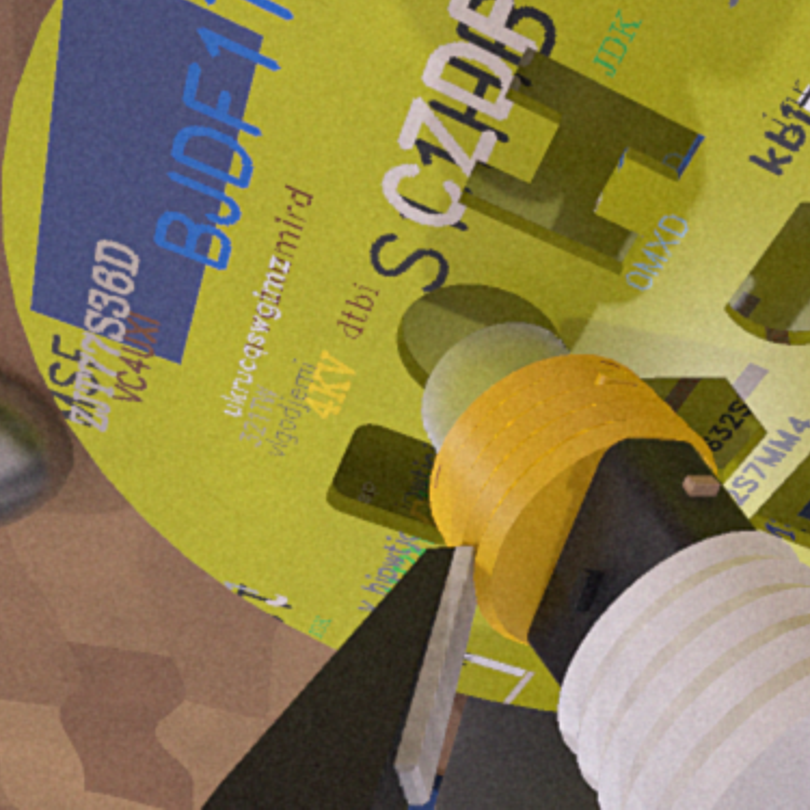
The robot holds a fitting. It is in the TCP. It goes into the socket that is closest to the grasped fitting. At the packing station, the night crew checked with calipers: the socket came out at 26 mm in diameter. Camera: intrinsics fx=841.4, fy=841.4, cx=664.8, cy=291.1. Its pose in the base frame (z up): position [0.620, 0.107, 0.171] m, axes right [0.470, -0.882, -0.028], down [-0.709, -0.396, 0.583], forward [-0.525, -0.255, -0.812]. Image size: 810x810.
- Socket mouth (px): [481, 352]
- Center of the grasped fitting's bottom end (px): [497, 390]
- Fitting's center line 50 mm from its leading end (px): [678, 635]
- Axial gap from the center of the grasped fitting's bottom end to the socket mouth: 8.4 mm
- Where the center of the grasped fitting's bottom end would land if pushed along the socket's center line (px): [508, 353]
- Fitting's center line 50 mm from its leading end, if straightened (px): [401, 736]
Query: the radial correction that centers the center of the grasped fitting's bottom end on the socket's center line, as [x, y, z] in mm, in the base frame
[-1.9, 3.7, 0.0]
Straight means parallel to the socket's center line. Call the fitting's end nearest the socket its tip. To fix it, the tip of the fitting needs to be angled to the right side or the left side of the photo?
It needs to be angled to the right side.
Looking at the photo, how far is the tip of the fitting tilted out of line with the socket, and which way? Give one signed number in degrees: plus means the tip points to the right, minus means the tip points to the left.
-28°
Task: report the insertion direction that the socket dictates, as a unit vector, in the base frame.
[0.00, 0.00, -1.00]
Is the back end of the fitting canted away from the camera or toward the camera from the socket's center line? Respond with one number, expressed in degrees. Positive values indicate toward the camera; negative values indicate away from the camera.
18
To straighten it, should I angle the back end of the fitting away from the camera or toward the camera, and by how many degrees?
Away from the camera, 18 degrees
